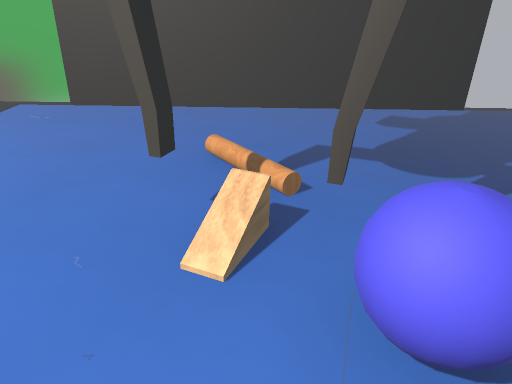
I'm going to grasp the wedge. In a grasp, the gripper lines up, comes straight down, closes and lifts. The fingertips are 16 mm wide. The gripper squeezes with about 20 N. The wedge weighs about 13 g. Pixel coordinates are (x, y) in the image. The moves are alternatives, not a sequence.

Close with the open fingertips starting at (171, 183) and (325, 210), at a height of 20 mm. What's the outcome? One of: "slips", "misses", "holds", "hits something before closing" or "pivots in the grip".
holds

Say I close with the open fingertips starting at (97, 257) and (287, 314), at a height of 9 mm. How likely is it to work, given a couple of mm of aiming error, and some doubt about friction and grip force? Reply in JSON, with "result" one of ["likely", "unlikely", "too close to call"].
{"result": "unlikely"}

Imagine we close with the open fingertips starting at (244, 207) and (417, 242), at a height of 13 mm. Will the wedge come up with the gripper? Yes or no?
No

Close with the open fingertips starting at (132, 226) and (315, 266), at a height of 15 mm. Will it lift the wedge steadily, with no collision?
No.

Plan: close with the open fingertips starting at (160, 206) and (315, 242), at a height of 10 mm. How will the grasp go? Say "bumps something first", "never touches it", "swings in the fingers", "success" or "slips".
success

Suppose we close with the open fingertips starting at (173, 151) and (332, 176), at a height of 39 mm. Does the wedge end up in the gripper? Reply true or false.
false

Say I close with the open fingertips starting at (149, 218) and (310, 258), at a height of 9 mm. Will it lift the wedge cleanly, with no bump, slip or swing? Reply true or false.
true

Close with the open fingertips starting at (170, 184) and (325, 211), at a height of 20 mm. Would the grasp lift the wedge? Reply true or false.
true
